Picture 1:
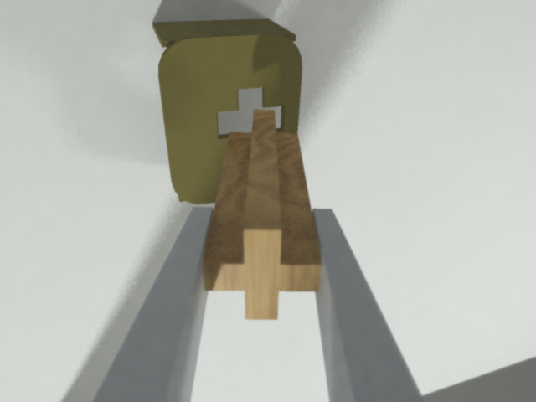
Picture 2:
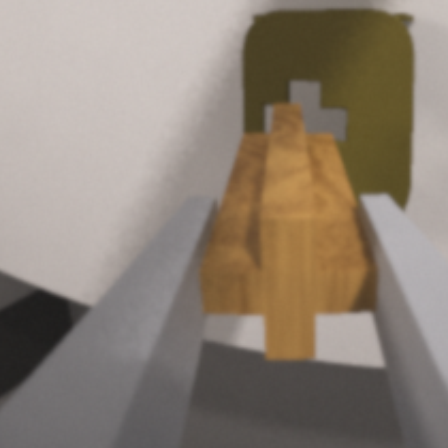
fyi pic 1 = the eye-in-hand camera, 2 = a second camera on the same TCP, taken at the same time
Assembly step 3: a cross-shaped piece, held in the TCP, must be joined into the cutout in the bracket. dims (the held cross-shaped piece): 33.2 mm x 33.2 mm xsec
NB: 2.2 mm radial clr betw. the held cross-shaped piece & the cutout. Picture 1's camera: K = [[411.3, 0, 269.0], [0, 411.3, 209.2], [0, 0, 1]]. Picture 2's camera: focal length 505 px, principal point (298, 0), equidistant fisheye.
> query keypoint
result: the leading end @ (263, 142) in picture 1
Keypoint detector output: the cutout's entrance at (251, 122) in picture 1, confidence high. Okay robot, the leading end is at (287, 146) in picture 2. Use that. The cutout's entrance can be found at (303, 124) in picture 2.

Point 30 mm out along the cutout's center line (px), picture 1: (268, 144)
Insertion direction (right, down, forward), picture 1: [-0.32, -0.55, 0.77]
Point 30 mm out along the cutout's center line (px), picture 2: (281, 138)
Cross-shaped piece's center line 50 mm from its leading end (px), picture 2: (288, 196)
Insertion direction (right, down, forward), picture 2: [0.29, 0.05, 0.96]
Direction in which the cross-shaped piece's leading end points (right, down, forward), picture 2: [-0.02, 0.00, 1.00]
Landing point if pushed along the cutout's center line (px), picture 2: (310, 130)
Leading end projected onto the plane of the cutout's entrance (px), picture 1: (246, 118)

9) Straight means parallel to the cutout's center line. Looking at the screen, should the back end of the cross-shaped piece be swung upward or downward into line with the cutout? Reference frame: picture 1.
downward

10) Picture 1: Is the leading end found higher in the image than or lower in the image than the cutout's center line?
Higher

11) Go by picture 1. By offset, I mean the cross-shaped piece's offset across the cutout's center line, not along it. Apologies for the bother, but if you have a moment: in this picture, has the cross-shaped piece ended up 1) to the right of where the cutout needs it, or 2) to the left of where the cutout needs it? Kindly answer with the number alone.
2

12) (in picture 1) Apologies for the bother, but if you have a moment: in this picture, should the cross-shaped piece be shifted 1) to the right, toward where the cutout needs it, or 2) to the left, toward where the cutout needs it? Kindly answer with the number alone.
1

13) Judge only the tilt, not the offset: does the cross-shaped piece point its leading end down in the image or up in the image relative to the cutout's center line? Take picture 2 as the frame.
Up

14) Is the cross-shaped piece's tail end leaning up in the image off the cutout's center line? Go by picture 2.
No

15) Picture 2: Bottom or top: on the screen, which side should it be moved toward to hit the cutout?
top

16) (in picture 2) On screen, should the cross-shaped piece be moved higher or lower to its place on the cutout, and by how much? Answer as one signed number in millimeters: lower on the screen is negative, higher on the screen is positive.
+2.6 mm
